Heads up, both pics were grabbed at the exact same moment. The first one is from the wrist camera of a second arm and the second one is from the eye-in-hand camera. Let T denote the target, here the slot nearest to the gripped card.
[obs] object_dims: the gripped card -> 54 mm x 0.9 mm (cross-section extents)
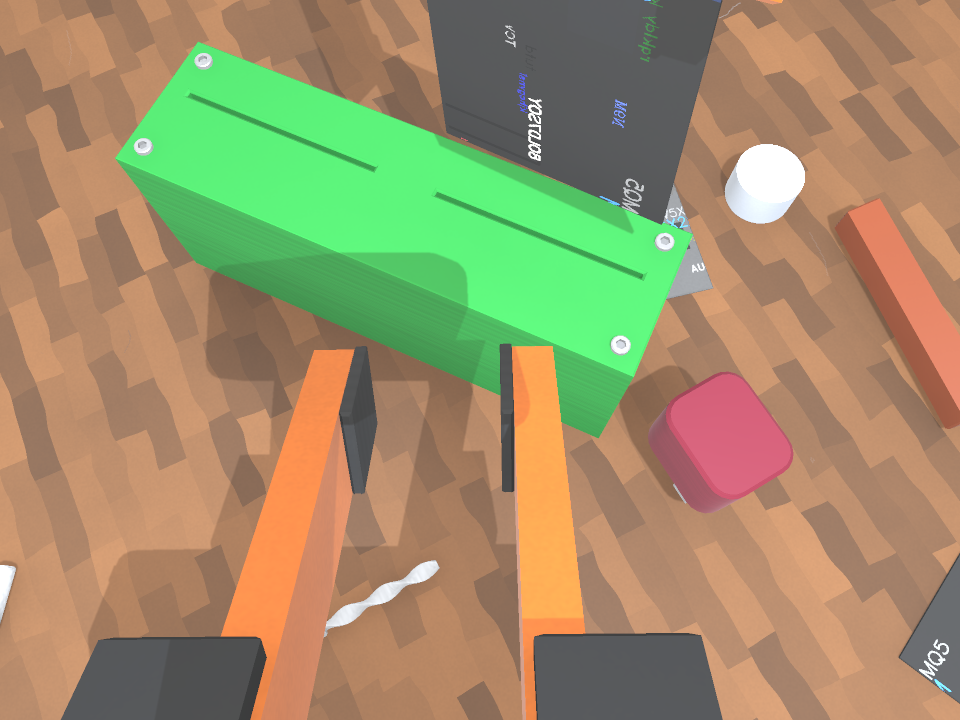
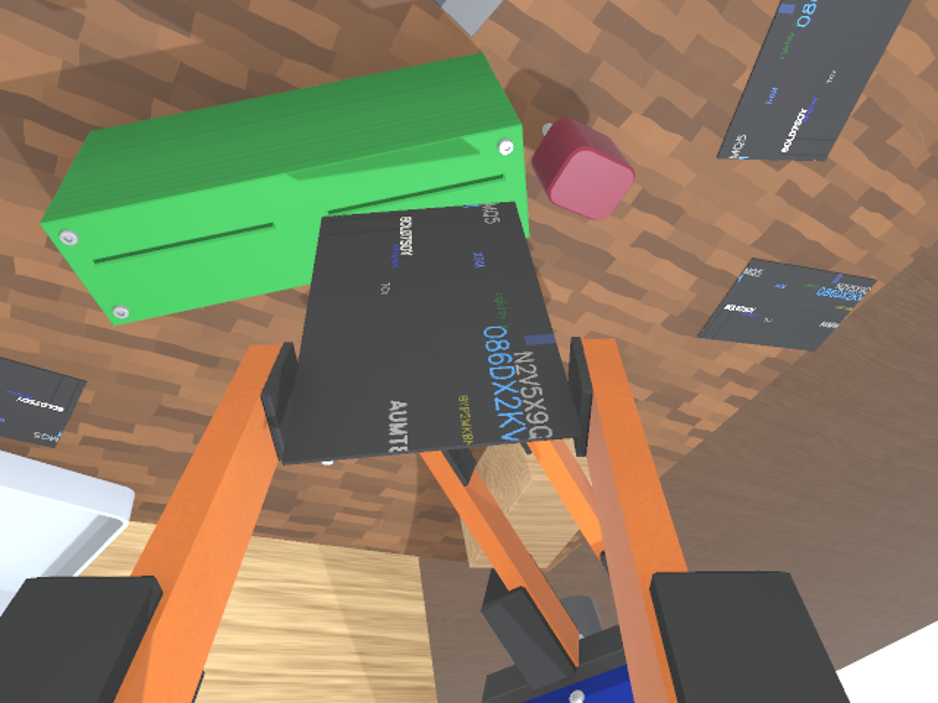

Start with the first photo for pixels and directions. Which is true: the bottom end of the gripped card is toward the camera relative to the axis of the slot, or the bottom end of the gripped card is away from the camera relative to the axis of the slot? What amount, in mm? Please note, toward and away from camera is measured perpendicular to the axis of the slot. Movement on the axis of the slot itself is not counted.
away, 5.3 mm

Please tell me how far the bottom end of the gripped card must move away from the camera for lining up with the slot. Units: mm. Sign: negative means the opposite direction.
-5.3

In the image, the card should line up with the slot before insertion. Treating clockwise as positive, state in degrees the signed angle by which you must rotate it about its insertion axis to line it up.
-5.4°

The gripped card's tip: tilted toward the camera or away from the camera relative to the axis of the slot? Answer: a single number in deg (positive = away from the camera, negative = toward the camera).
-4.3

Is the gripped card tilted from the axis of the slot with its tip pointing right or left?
right
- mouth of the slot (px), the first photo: (537, 233)
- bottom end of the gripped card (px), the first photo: (550, 176)
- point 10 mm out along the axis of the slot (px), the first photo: (540, 211)
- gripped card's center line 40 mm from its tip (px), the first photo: (555, 35)
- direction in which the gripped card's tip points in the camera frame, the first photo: [0.06, 0.41, 0.91]
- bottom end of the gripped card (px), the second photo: (419, 209)
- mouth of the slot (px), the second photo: (416, 195)
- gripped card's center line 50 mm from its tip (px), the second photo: (426, 323)
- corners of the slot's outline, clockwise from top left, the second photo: (331, 211), (499, 176), (500, 179), (332, 215)
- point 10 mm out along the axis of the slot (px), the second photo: (420, 213)
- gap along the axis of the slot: 16.9 mm
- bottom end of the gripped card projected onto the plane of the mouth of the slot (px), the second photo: (412, 179)
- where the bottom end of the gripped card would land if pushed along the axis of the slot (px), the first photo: (545, 214)
